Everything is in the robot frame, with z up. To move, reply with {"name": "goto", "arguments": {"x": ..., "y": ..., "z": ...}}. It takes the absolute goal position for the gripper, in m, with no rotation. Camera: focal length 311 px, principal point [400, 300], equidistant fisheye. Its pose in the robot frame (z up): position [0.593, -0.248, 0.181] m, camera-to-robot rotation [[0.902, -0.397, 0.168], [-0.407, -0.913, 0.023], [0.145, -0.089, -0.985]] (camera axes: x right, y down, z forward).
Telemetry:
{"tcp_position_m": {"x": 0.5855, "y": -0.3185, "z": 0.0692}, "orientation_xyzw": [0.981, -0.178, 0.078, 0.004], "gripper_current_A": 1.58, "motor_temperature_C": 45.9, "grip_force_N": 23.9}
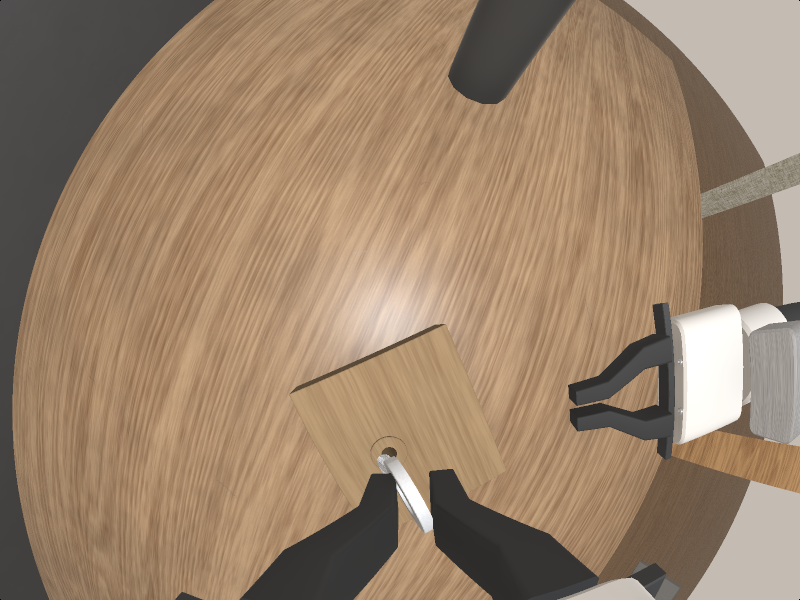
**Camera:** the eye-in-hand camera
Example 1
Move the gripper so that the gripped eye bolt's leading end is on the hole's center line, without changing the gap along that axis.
{"name": "goto", "arguments": {"x": 0.5894, "y": -0.3178, "z": 0.0692}}

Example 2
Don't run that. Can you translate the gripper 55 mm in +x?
{"name": "goto", "arguments": {"x": 0.6405, "y": -0.3185, "z": 0.0692}}
